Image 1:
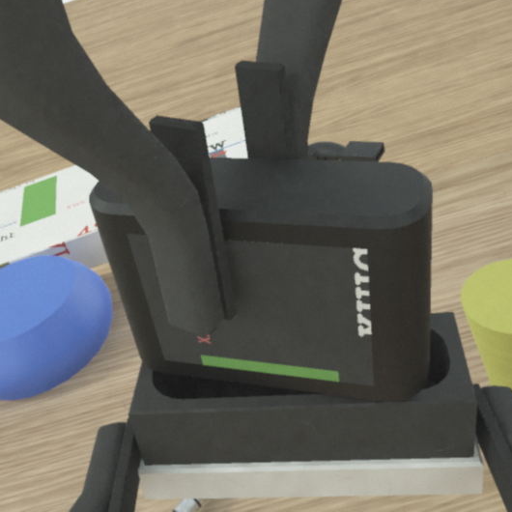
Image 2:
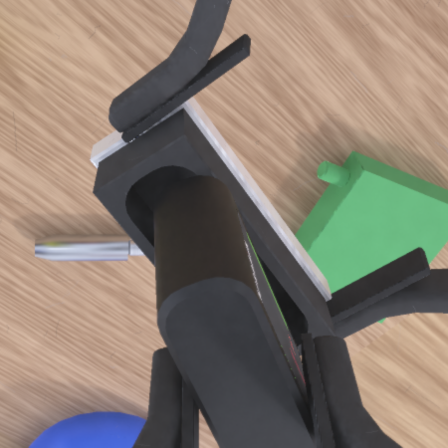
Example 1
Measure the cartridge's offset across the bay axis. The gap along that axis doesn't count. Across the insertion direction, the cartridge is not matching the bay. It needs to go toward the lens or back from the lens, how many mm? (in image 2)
Toward the lens, 3.0 mm.
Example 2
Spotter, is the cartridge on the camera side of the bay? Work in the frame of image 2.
No
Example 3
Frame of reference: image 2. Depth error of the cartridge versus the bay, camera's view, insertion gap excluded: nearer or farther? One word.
farther
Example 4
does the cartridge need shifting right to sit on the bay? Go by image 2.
no
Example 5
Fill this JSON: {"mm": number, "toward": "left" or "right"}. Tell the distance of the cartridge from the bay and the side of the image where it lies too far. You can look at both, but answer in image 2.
{"mm": 1.4, "toward": "right"}
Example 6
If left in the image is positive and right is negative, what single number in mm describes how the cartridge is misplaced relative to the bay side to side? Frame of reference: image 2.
-1.4 mm
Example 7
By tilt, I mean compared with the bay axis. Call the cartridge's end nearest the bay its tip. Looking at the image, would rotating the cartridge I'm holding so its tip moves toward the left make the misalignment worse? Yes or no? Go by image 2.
Yes
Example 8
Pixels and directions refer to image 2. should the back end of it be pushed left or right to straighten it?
left
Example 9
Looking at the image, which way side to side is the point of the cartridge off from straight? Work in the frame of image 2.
Left
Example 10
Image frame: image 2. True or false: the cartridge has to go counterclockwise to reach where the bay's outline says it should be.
True.
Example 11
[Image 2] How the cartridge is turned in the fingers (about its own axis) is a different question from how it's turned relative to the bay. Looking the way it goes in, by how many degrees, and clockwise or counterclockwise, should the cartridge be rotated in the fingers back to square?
It should be rotated 16° clockwise back to square.
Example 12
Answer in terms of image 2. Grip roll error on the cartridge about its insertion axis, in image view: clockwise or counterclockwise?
counterclockwise
